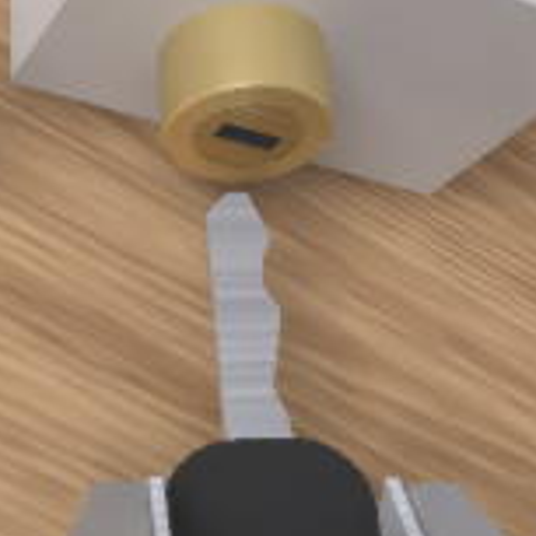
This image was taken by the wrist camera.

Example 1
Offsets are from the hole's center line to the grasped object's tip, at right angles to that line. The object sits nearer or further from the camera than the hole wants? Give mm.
Further, 2 mm.
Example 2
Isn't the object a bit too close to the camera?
No
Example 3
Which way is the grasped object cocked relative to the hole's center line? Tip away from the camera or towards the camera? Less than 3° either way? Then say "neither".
neither
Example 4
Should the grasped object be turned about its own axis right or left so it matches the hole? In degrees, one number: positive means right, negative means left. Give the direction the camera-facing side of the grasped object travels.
24
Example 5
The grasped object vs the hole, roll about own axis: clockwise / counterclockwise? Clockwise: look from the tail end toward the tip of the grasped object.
counterclockwise
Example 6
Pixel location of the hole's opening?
(247, 136)
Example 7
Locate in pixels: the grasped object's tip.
(235, 198)
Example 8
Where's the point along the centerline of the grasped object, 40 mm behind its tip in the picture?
(266, 508)
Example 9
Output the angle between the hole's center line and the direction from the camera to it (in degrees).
56°
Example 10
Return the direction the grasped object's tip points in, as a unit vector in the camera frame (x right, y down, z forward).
[-0.04, -0.92, 0.39]
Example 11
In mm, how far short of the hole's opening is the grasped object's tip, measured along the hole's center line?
7 mm
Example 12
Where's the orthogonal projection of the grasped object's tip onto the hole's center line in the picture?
(251, 186)
